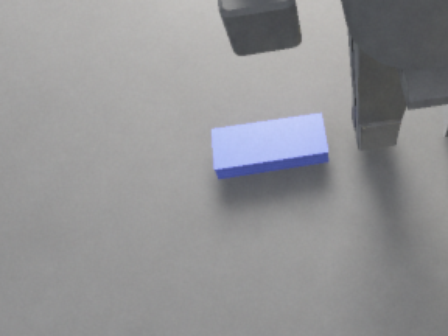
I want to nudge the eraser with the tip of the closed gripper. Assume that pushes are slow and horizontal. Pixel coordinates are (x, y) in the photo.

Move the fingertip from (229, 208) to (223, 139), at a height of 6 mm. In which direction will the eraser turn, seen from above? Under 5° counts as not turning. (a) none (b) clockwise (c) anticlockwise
b
